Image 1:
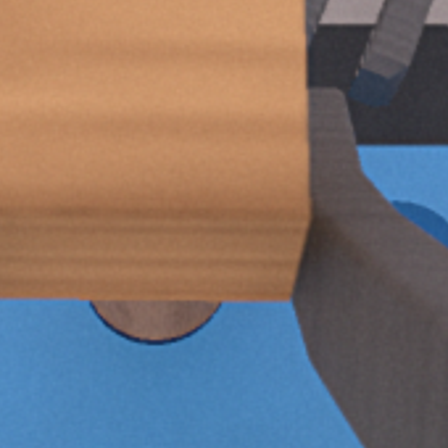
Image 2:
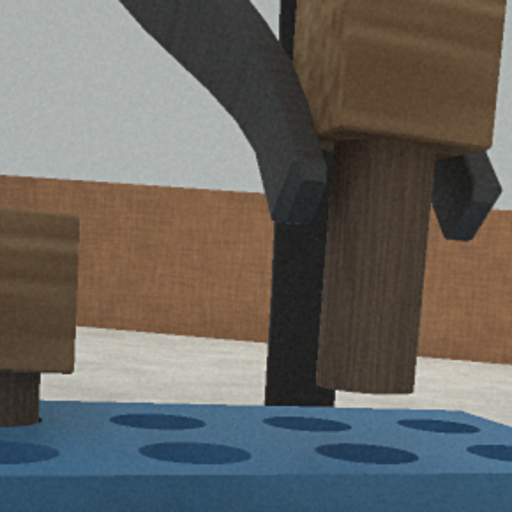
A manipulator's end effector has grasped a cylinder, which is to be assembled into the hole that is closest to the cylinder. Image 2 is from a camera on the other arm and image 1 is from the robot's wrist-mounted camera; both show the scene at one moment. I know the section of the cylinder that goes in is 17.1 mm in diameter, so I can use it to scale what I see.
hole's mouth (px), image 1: (156, 269)
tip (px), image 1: (157, 264)
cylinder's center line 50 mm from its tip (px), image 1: (134, 117)
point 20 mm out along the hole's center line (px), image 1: (149, 227)
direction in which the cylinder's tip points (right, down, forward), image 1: [0.00, 0.46, 0.89]
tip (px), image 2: (364, 387)
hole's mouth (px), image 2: (366, 453)
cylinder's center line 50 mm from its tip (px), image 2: (389, 88)
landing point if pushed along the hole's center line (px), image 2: (359, 451)
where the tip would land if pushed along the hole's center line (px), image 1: (160, 286)
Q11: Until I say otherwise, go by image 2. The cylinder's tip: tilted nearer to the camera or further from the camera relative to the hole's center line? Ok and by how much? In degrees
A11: 0°
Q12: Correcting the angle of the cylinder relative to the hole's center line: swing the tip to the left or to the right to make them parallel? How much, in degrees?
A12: 0°
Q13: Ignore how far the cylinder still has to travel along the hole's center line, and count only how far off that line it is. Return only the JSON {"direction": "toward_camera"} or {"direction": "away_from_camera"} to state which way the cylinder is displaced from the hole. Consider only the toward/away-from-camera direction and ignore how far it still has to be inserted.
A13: {"direction": "away_from_camera"}
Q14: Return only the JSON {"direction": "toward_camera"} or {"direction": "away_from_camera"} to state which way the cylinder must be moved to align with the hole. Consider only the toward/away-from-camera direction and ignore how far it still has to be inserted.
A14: {"direction": "toward_camera"}
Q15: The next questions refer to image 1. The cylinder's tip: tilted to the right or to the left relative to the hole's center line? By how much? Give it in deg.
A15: 0°
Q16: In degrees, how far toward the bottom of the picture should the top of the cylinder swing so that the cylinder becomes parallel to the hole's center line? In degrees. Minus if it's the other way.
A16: 0
